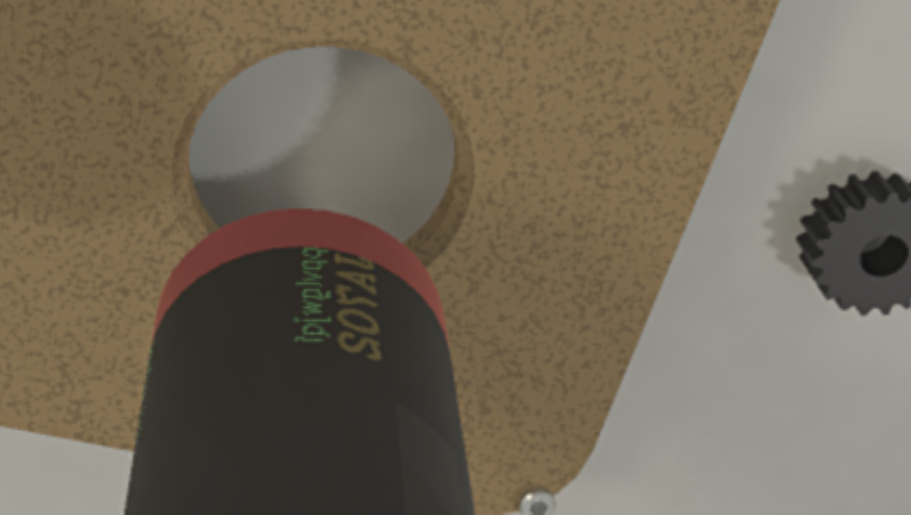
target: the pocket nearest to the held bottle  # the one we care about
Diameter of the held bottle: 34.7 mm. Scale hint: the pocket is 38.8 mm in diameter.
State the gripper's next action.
Move the held bottle 4.1 mm right and 2.2 mm to the near side. Then push it straight in.
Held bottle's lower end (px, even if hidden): (300, 321)
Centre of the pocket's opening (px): (323, 178)
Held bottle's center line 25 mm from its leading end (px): (299, 468)
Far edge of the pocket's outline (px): (329, 294)
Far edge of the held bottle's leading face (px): (306, 422)
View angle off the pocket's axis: 29°
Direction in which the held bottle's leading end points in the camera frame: [0.00, -0.40, 0.92]
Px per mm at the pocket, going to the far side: 6.2
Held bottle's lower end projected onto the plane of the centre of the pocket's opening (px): (295, 193)
